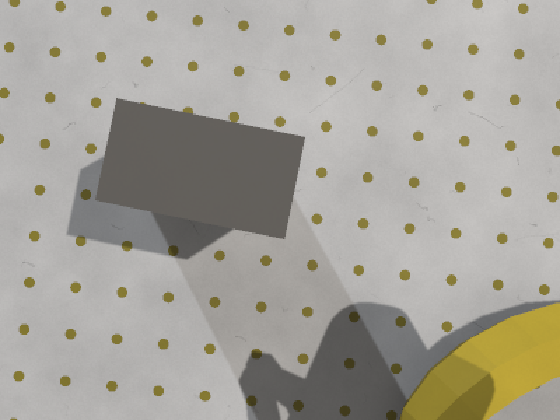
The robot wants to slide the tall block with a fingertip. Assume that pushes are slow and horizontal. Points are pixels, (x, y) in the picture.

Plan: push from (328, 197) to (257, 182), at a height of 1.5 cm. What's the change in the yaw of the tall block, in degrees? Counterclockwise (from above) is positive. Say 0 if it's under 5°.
0

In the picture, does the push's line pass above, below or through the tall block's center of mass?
Through it

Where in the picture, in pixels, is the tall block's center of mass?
(203, 170)

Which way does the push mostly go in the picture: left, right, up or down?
left
